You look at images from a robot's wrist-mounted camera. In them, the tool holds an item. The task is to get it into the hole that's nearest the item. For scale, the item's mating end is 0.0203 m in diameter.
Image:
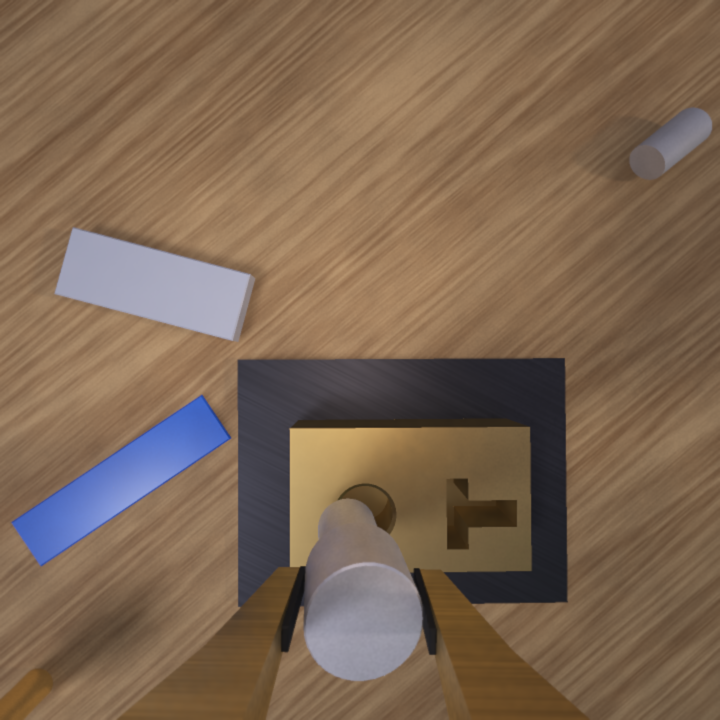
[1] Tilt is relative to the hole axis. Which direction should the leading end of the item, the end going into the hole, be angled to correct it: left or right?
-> right

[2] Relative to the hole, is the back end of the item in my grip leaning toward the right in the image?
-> Yes

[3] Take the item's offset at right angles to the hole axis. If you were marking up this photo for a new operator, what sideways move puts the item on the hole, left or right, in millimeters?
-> Right, 6.9 mm

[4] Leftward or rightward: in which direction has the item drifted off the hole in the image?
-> Leftward

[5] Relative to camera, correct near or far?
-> Near

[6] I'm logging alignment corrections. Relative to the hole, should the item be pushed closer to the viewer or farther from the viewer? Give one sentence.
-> It should be pushed closer to the viewer.

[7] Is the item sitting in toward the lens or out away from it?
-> out

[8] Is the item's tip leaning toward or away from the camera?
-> It's leaning toward the camera.
